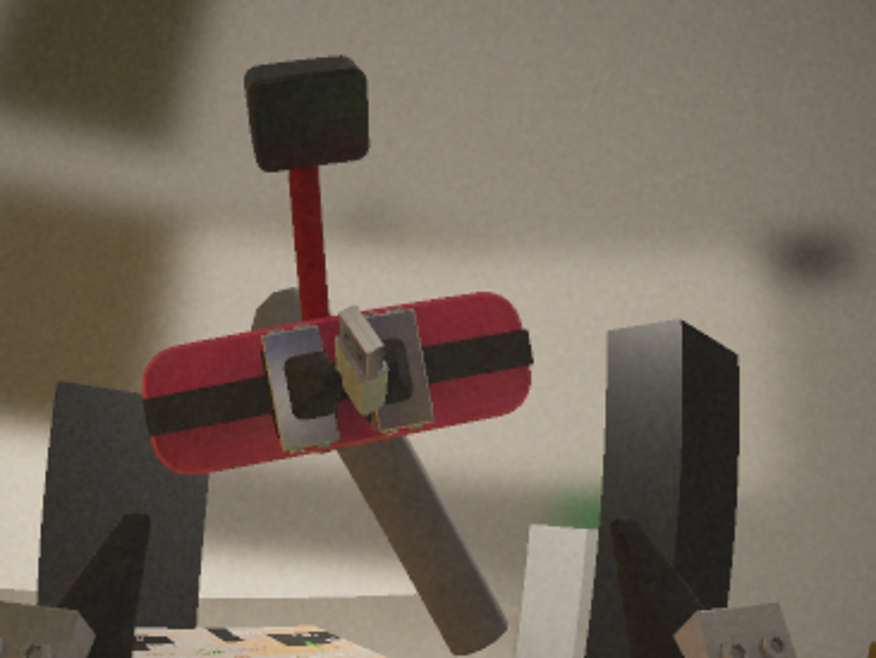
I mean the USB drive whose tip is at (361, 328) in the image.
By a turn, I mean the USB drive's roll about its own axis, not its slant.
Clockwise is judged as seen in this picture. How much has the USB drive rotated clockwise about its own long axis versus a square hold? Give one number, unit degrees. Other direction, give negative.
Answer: -18.5

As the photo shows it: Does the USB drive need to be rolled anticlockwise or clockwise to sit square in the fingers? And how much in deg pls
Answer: clockwise, 18.5 degrees

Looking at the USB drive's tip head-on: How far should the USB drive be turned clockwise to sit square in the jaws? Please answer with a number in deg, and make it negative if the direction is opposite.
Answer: 18.5

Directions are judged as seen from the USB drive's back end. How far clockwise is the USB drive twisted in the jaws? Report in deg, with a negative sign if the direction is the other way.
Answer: 18.5
